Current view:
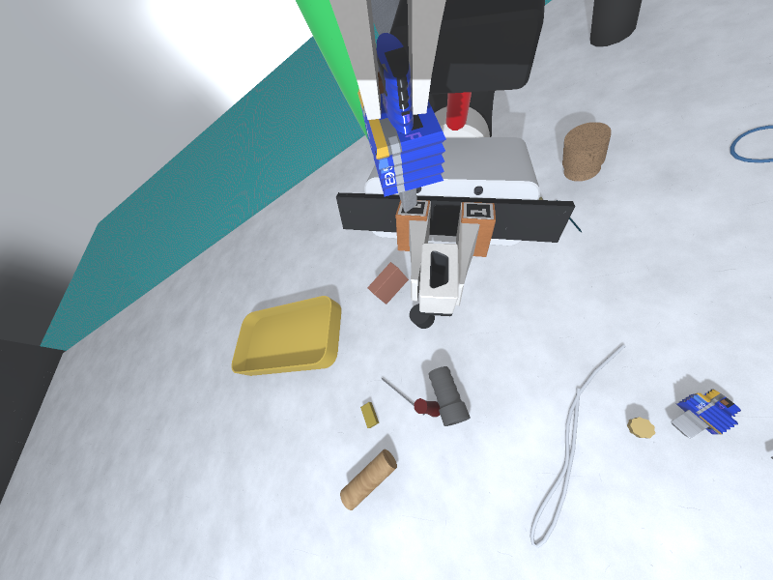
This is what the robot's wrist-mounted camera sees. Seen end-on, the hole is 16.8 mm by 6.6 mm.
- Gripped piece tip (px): (406, 195)
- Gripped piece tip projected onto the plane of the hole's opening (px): (408, 229)
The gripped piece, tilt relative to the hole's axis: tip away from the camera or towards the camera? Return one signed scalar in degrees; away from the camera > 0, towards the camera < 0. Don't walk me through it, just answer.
0
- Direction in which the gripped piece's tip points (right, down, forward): [0.14, 0.40, 0.90]
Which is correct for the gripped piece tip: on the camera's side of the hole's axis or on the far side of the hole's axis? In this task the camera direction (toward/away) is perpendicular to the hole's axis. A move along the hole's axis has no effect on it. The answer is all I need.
Far side
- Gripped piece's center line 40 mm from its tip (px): (395, 83)
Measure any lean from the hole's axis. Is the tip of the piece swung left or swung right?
It's swung right.
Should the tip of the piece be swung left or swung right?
It should be swung left.
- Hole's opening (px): (439, 269)
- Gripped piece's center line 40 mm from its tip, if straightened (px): (400, 83)
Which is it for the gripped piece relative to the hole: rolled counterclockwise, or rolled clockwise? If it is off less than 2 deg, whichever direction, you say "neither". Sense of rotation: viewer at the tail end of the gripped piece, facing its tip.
Counterclockwise
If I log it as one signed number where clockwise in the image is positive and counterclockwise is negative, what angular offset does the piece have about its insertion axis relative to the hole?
-18°
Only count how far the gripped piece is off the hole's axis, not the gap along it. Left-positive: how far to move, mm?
-14 mm
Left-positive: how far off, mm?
14 mm
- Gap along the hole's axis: 21 mm
